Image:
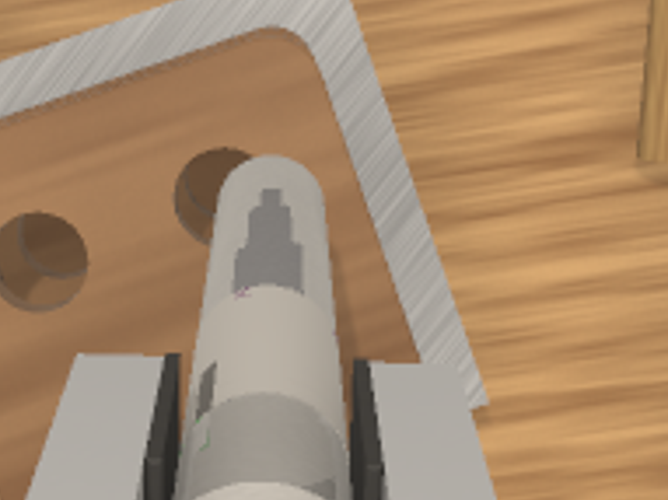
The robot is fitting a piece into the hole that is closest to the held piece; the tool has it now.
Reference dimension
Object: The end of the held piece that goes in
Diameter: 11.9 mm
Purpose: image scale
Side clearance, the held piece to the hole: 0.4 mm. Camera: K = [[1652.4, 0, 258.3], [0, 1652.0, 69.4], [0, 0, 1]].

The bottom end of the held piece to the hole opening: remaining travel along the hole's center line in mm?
Can't tell exactly when looking along the axis: probably 8 to 30 mm. A look from the side would settle it.
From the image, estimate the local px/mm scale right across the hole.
8.0
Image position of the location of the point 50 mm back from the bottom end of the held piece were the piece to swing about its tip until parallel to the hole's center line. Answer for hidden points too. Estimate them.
[268, 287]
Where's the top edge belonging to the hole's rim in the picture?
[224, 147]
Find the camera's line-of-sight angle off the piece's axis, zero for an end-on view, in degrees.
15.1 degrees
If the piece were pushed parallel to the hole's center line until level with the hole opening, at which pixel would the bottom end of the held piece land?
[271, 181]
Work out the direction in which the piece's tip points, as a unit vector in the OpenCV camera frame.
[0.01, -0.18, 0.98]
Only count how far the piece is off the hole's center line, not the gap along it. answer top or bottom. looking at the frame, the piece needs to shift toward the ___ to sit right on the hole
bottom
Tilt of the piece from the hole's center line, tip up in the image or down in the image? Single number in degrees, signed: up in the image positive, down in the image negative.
7.4
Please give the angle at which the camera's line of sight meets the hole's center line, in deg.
7.7 degrees
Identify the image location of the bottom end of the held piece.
[271, 205]
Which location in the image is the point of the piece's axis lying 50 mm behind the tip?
[266, 364]
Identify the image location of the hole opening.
[224, 198]
